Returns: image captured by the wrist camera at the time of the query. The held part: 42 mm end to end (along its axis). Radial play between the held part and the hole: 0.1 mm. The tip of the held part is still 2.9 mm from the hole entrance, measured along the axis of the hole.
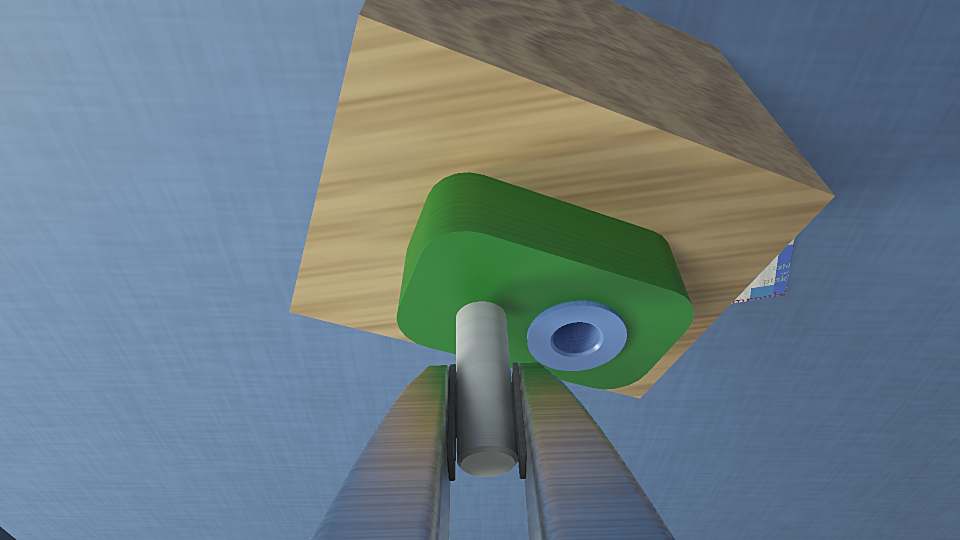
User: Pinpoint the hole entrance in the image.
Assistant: (576, 340)

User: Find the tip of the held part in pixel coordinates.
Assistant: (480, 315)

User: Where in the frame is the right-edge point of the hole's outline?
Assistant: (600, 338)

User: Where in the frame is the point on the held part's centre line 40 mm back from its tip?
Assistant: (487, 456)

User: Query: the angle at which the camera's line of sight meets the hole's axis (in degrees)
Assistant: 49.7°

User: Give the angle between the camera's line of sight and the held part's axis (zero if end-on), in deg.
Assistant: 49.4°

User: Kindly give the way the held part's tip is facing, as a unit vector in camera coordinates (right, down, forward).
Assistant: [-0.04, -0.70, 0.71]

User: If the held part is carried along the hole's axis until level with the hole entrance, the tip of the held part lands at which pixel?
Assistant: (480, 308)

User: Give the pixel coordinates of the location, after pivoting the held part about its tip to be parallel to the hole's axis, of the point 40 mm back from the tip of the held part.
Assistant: (480, 452)

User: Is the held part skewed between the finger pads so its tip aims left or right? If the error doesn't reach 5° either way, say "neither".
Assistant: neither

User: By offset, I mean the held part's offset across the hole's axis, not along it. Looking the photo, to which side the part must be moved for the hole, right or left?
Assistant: Right

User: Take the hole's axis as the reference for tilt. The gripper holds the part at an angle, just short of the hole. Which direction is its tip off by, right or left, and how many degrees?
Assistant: Left, 1.8 degrees

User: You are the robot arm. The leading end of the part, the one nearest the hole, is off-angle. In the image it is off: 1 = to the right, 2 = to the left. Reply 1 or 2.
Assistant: 2

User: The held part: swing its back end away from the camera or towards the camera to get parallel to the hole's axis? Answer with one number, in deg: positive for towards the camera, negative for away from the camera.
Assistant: 3.0

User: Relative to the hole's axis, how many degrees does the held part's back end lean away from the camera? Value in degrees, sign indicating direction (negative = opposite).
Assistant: 3.0

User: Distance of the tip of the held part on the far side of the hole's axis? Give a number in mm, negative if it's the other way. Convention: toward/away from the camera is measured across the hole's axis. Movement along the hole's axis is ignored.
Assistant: -16.1

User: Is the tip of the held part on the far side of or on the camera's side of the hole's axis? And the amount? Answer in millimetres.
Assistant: Camera's side, 16.1 mm

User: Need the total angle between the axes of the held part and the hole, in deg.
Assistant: 3.5°
